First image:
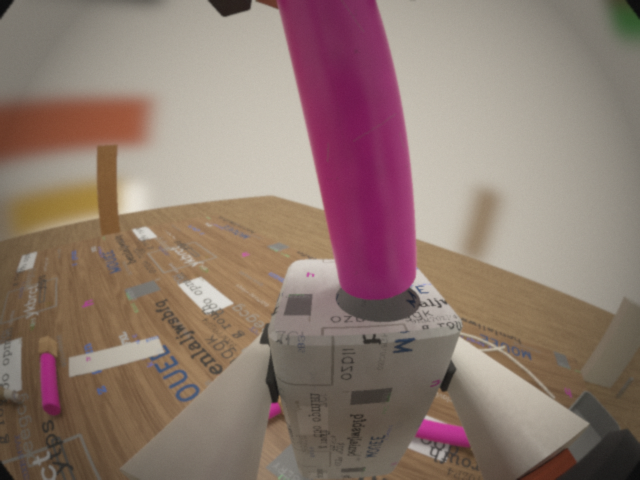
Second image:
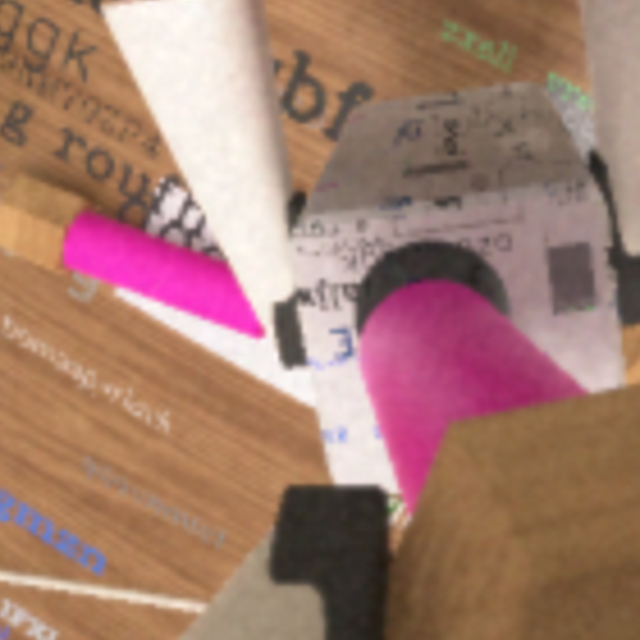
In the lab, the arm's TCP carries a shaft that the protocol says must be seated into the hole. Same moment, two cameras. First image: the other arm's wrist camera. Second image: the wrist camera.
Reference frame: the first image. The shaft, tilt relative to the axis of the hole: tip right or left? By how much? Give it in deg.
8.1° right

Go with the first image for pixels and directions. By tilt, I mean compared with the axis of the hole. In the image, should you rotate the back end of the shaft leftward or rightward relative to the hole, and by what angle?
Rightward, 8.1°

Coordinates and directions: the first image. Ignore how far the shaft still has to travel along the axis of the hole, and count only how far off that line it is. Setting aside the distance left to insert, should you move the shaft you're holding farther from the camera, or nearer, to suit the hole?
Nearer

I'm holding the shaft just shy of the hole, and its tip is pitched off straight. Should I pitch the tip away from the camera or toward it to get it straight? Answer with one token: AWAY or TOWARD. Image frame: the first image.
TOWARD

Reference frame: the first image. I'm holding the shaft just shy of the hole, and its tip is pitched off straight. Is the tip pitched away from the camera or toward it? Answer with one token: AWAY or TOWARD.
AWAY
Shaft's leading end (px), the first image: [377, 277]
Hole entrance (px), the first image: [378, 297]
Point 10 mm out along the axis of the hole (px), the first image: [381, 263]
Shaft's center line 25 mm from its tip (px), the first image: [367, 191]
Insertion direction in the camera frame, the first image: [0.02, 0.96, 0.29]
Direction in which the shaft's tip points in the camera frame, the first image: [0.20, 0.89, 0.42]
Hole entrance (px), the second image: [431, 314]
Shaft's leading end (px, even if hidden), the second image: [432, 353]
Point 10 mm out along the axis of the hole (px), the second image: [430, 339]
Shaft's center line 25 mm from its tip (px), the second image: [460, 395]
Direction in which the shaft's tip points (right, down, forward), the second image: [-0.12, 0.01, 0.99]
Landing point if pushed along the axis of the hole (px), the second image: [433, 342]
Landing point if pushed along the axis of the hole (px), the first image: [376, 289]

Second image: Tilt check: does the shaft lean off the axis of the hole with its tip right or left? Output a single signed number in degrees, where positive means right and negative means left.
-8.7
